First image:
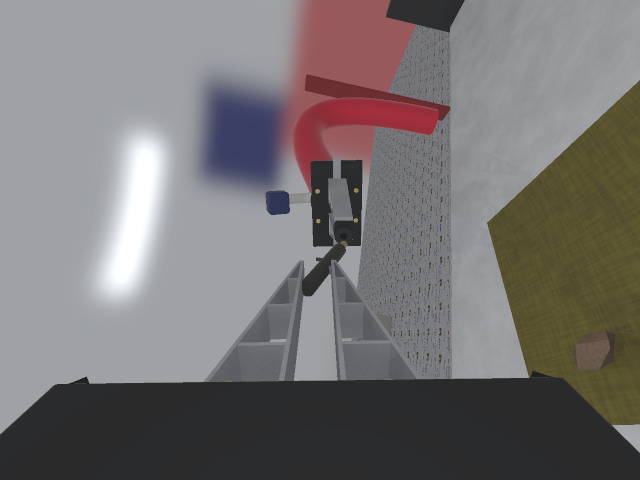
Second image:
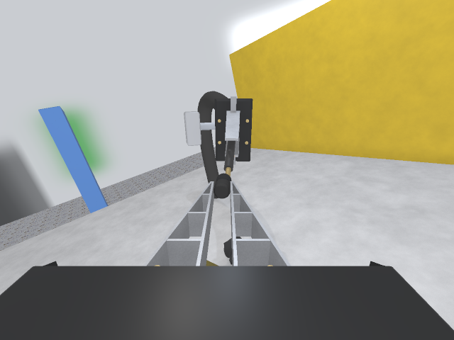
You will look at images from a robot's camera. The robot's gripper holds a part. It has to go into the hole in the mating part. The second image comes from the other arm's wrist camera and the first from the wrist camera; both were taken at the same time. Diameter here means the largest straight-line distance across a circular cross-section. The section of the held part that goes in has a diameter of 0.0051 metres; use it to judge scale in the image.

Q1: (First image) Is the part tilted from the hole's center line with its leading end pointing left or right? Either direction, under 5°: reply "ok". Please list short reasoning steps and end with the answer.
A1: Leading end at x=344, y=244
50 mm back along its center line: x=316, y=276
If it were straight, that would be at x=350, y=277
The difference has a component of 33.6 px left
At about 1.83 px/mm, that's 33.6 / 1.83 = 18.4 mm
Its back end leans asin(18.4 / 50) = 22° that way, so its leading end points right
Final answer: Right
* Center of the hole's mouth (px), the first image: x=343, y=236
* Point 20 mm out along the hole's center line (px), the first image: x=345, y=246
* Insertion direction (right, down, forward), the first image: [0.01, -0.35, 0.94]
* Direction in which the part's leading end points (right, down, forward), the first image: [0.38, -0.35, 0.86]
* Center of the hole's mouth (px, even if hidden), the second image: x=224, y=180
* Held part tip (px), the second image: x=227, y=176
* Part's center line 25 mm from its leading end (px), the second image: x=229, y=159
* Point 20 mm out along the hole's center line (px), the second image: x=225, y=172
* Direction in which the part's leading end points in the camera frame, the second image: [-0.08, 0.66, -0.74]
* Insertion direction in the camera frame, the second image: [-0.07, 0.34, -0.94]
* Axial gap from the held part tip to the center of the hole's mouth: 8.7 mm
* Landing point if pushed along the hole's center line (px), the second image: x=227, y=179
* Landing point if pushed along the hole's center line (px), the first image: x=343, y=239
